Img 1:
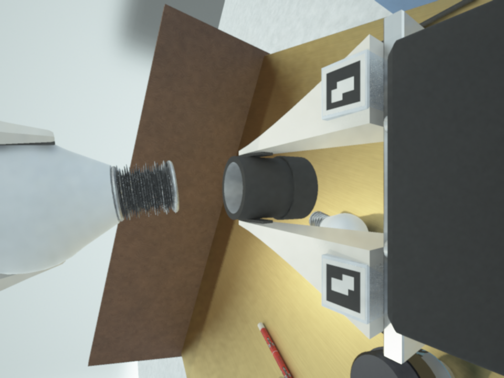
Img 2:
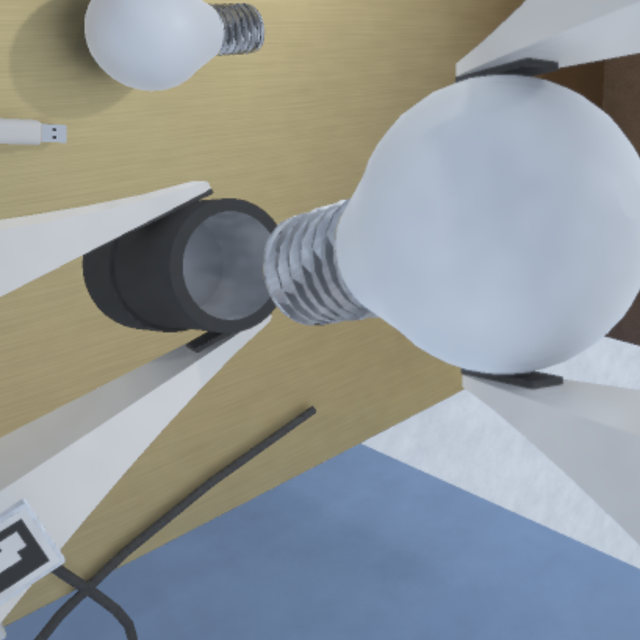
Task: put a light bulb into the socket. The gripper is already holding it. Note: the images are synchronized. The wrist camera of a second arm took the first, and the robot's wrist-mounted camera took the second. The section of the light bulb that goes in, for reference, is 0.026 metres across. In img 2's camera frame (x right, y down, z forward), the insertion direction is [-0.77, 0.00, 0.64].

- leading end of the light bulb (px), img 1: [174, 186]
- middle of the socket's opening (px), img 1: [232, 187]
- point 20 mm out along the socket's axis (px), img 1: [195, 187]
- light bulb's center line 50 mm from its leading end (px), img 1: [51, 202]
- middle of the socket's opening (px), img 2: [233, 265]
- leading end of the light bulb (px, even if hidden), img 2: [308, 270]
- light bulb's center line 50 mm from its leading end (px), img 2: [472, 232]
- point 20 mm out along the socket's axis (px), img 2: [282, 266]
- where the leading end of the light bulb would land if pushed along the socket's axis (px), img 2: [232, 269]
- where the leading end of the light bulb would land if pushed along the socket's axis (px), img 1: [233, 186]
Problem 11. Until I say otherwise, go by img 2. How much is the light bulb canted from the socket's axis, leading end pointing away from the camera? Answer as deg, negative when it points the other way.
1
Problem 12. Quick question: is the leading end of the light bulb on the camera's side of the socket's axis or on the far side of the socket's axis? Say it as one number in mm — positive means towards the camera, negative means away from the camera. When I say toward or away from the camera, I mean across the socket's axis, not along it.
0
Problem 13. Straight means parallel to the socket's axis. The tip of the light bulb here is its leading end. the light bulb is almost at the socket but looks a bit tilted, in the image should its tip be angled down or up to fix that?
its tip should be angled up.
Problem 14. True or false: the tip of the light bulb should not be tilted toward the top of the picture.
False
